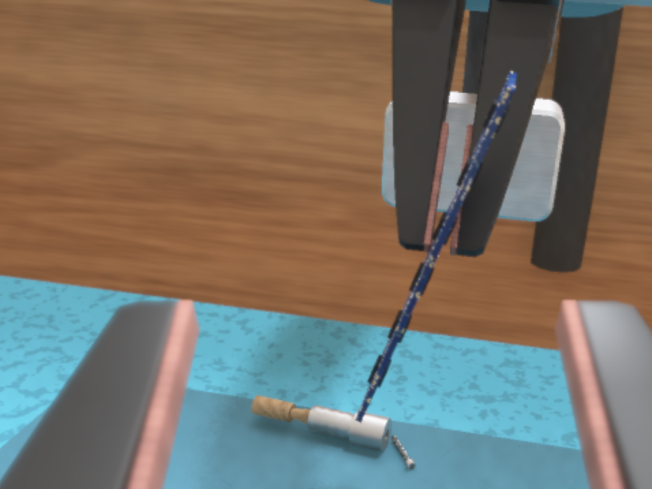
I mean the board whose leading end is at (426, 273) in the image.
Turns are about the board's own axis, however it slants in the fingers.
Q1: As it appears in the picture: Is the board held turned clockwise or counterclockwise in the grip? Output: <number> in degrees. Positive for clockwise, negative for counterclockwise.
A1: 18.6
